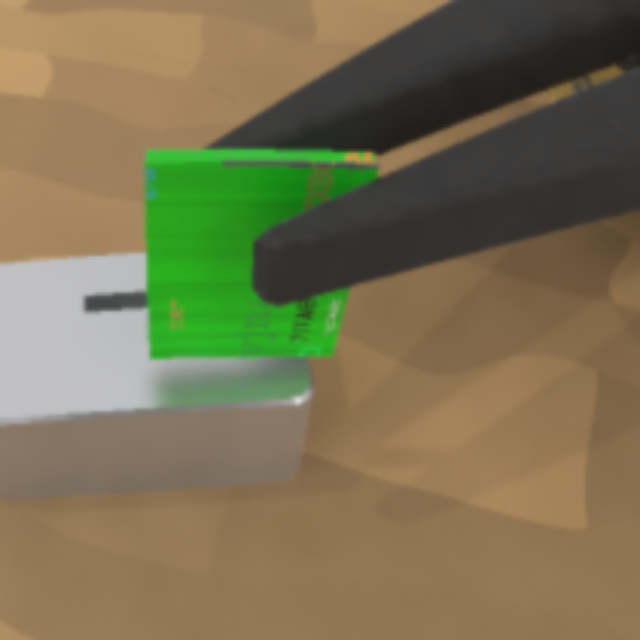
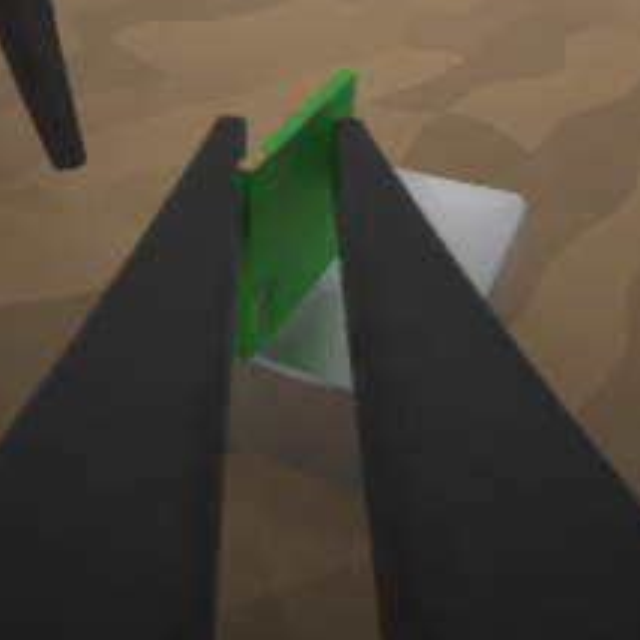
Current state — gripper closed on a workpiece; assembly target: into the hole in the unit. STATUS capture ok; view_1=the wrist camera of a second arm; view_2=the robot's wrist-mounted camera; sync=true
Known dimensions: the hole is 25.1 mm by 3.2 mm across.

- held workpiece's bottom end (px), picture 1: [241, 352]
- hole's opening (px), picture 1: [171, 297]
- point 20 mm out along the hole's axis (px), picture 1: [164, 193]
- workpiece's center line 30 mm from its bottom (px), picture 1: [261, 170]
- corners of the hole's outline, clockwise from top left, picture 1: [83, 295], [258, 283], [261, 301], [83, 312]
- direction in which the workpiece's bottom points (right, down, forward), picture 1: [-0.07, 0.58, 0.81]
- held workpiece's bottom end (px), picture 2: [290, 303]
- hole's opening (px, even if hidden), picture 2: [402, 304]
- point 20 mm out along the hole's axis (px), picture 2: [416, 194]
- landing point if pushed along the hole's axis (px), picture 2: [289, 315]
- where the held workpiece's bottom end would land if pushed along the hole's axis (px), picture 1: [240, 363]

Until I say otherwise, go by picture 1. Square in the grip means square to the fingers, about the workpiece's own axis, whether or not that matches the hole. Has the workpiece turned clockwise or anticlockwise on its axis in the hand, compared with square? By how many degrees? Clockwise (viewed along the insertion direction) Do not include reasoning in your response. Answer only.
clockwise, 30°

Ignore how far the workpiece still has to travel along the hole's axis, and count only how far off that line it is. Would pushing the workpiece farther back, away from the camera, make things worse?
No

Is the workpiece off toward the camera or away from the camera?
toward the camera

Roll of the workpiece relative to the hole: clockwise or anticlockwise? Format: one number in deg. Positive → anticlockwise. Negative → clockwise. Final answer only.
-1

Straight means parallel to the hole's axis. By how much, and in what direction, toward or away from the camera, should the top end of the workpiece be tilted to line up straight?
2° toward the camera

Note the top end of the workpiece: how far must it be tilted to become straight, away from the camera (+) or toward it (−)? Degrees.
-2°

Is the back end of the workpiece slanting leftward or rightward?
It slants rightward.

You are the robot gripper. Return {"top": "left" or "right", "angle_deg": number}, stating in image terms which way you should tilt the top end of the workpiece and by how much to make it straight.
{"top": "left", "angle_deg": 3}
